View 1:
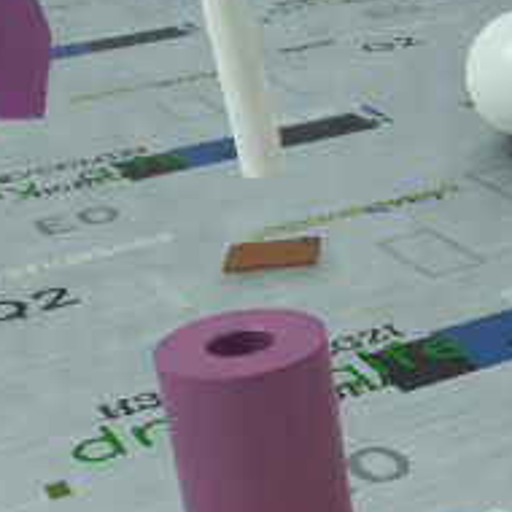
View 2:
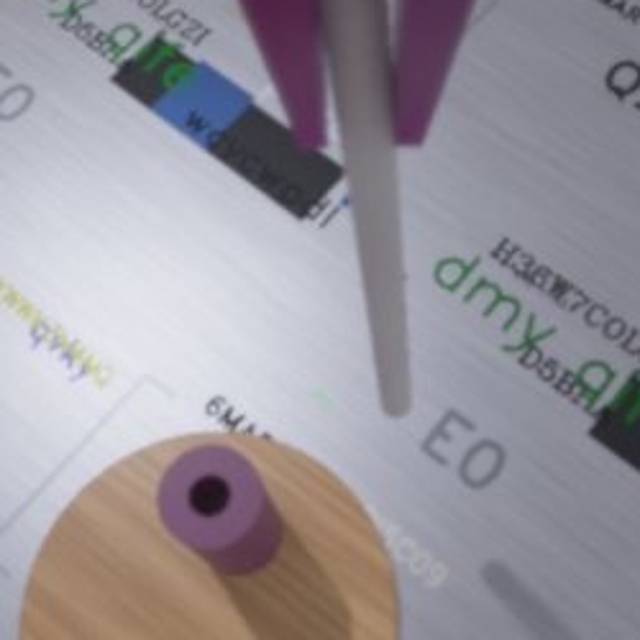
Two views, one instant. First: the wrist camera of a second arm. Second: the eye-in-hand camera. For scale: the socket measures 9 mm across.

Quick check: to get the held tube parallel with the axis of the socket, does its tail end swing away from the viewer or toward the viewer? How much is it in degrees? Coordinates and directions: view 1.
Away, 1 degree

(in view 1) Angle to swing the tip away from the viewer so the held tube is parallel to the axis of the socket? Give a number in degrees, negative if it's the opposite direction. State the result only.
-1
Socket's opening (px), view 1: [240, 341]
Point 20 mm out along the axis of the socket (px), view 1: [215, 197]
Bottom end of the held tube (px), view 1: [264, 169]
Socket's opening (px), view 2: [209, 495]
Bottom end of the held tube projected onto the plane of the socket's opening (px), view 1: [273, 230]
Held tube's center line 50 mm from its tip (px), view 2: [385, 306]
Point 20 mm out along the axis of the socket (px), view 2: [193, 476]
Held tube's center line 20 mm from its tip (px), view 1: [235, 43]
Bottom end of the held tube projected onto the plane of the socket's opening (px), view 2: [395, 415]

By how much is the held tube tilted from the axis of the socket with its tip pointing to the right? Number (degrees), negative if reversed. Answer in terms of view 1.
4

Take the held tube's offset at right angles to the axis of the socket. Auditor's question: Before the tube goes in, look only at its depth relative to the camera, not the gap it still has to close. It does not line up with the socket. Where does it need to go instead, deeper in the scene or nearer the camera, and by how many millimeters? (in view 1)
Nearer the camera, 43.6 mm

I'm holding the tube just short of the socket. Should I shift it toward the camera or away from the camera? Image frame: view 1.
I should shift it toward the camera.
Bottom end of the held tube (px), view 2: [396, 403]
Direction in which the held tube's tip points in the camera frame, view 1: [0.13, 0.87, 0.47]
